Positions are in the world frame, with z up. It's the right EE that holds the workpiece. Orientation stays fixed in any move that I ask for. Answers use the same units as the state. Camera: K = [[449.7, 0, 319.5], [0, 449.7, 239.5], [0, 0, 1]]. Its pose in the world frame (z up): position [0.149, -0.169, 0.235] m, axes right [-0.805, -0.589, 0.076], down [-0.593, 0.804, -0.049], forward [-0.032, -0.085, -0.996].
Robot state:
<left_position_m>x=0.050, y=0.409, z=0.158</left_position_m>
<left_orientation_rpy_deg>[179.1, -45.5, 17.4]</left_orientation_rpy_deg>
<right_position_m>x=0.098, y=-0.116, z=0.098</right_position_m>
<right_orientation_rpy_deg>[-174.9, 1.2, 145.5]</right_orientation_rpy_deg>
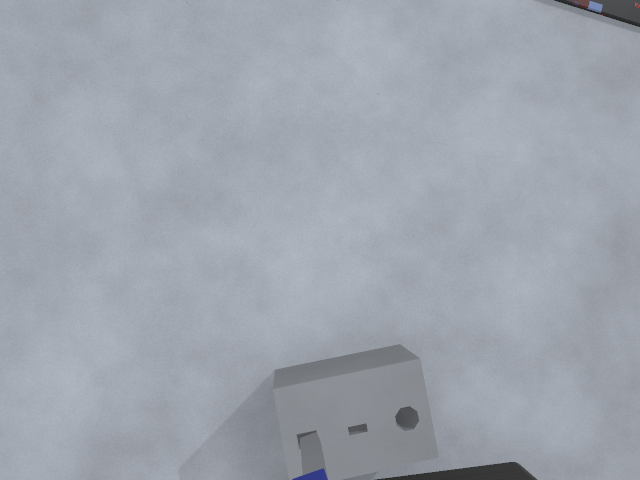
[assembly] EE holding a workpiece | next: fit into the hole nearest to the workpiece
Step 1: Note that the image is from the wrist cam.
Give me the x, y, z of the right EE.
x=0.098, y=-0.116, z=0.098

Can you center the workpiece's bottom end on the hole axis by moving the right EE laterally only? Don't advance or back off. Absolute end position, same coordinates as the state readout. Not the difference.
x=0.096, y=-0.112, z=0.098
